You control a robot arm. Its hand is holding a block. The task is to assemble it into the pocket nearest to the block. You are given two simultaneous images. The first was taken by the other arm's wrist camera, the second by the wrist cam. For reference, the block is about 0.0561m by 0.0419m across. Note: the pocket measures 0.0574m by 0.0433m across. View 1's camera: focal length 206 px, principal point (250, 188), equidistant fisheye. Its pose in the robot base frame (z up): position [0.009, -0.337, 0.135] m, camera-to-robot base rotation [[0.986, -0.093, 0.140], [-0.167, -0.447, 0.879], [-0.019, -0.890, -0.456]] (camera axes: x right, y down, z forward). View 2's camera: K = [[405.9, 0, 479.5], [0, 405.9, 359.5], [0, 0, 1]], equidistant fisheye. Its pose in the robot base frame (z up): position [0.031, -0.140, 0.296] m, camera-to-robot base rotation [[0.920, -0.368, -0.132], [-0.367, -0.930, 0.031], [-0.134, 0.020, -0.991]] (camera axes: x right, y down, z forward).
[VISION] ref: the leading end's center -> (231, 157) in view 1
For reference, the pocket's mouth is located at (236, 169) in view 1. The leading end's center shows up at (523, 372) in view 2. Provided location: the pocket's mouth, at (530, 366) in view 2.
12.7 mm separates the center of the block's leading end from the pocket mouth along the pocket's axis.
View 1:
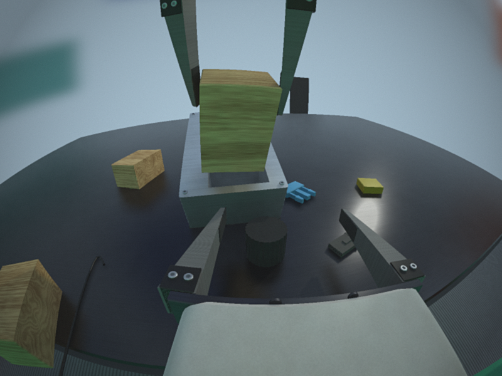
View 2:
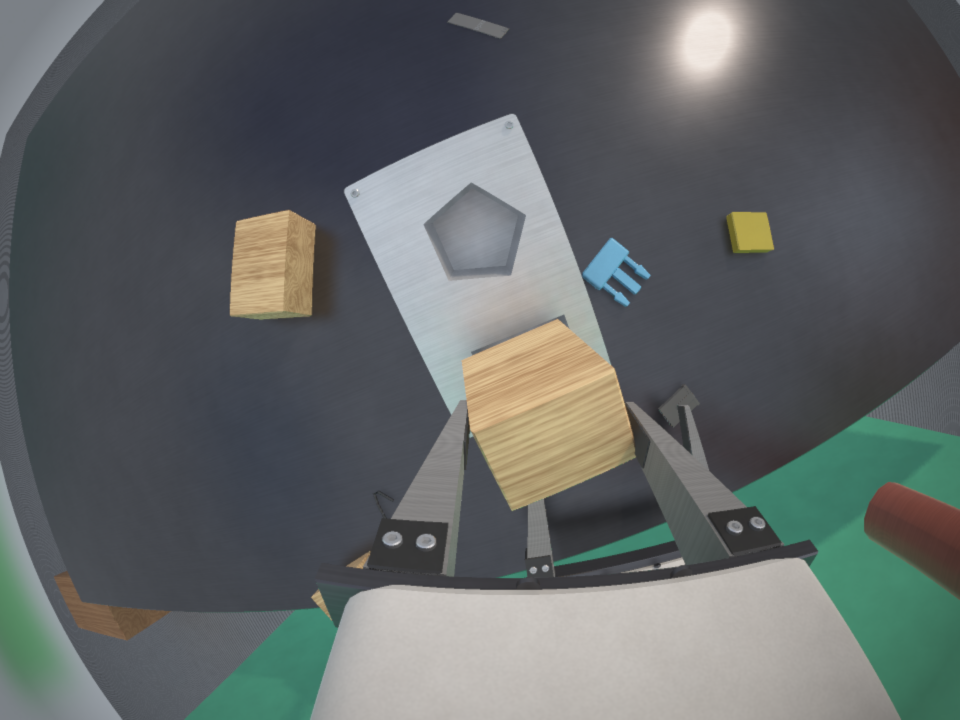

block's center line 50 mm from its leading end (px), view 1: (235, 110)
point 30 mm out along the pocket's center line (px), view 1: (236, 144)
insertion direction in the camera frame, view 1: [-0.04, 0.68, 0.73]
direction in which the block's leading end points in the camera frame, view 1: [-0.12, 0.68, 0.73]
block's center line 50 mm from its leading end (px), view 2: (543, 411)
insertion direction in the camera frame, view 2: [0.00, -0.34, 0.94]
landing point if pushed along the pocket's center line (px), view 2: (521, 364)
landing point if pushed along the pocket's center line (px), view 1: (231, 167)
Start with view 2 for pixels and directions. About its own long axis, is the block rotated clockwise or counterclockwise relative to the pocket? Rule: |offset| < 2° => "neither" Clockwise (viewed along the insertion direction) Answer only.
neither
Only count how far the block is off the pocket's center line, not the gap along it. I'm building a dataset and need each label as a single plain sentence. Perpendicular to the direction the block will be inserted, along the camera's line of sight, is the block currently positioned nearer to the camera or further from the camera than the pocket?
It is positioned nearer to the camera.
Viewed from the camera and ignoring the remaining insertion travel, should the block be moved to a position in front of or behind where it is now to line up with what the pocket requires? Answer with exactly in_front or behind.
behind
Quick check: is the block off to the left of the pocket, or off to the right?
It's off to the left.
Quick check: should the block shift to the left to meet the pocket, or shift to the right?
It should shift to the right.
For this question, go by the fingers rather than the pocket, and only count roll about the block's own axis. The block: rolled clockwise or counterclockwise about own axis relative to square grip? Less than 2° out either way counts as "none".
counterclockwise
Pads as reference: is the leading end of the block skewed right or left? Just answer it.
left
